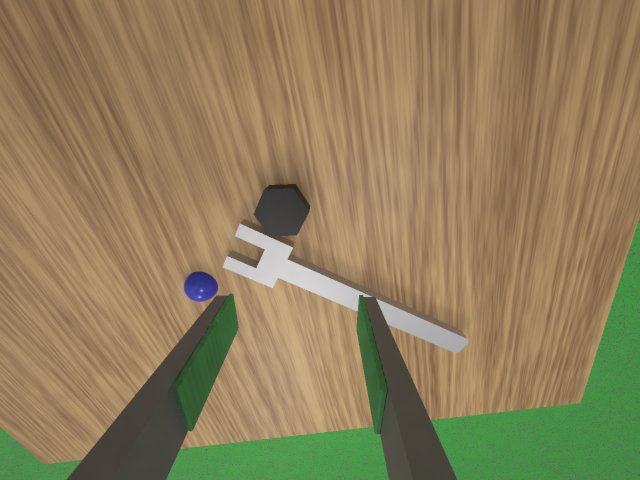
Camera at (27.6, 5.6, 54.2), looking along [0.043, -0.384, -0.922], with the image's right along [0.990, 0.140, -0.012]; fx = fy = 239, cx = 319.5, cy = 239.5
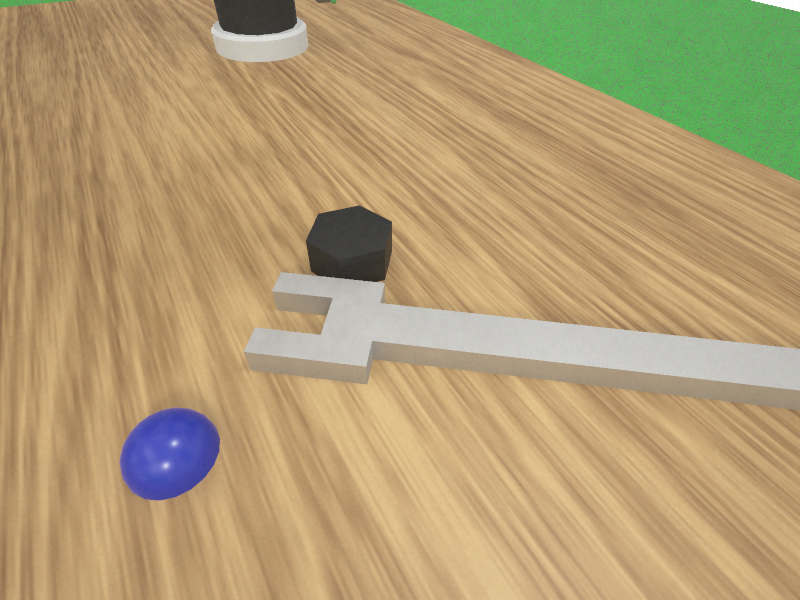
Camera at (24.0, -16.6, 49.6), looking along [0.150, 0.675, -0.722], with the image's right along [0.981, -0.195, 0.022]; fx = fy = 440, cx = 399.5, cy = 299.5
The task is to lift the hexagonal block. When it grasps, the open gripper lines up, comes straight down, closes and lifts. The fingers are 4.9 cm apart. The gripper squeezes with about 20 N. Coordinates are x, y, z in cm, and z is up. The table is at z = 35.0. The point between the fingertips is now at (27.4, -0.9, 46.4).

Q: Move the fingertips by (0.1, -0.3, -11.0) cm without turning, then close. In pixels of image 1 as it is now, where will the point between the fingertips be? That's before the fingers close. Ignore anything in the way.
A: (311, 227)

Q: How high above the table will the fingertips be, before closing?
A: 0.4 cm

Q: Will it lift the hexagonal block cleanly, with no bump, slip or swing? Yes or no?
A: No

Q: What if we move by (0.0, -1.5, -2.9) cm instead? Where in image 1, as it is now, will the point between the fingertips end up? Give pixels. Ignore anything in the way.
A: (299, 298)

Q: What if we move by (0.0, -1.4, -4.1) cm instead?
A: (301, 285)
